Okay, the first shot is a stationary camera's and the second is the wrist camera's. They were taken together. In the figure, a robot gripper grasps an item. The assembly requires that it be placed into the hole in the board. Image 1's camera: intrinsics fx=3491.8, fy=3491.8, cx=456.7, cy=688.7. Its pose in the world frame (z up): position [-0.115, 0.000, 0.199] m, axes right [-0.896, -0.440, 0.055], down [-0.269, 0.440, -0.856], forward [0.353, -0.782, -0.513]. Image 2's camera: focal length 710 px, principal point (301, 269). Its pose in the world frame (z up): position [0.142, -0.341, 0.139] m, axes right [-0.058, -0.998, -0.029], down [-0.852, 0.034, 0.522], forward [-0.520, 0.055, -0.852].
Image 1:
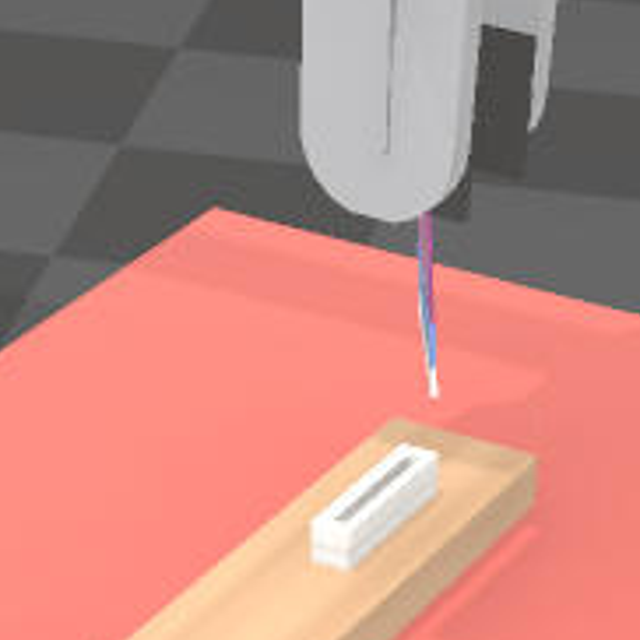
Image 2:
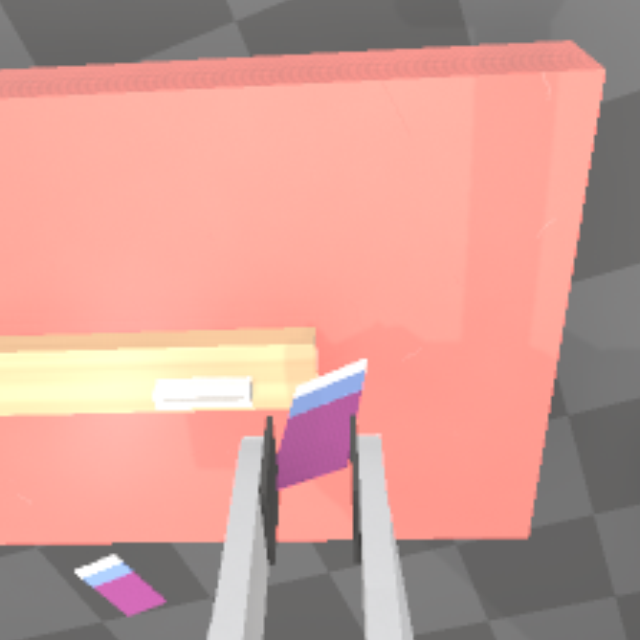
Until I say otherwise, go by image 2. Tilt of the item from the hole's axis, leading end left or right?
Right
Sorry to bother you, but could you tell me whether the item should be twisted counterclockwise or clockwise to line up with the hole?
Clockwise
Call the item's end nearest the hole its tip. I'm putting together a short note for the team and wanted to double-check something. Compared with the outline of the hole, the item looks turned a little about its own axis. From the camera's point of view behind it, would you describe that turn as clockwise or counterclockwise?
Counterclockwise
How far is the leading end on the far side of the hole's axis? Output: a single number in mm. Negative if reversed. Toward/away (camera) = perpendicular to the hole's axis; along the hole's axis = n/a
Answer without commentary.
-13.2
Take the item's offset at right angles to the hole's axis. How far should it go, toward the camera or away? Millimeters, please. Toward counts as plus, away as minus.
-13.2 mm
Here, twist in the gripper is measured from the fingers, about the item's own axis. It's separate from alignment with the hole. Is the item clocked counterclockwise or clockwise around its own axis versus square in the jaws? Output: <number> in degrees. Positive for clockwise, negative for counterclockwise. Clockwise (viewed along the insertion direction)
-31
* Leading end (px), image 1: (428, 354)
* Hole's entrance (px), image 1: (376, 486)
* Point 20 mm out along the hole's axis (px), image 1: (384, 321)
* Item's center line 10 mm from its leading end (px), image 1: (426, 282)
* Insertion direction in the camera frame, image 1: [-0.06, 0.86, 0.51]
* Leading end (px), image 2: (331, 373)
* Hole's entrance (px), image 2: (202, 400)
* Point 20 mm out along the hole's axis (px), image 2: (187, 467)
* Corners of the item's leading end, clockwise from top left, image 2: (297, 386), (365, 358), (367, 360), (299, 388)
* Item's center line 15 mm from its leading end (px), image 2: (319, 422)
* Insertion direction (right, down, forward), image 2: [0.03, -0.52, 0.85]
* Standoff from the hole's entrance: 2.1 mm
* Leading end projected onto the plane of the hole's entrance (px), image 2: (331, 367)
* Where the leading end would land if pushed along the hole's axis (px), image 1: (427, 370)
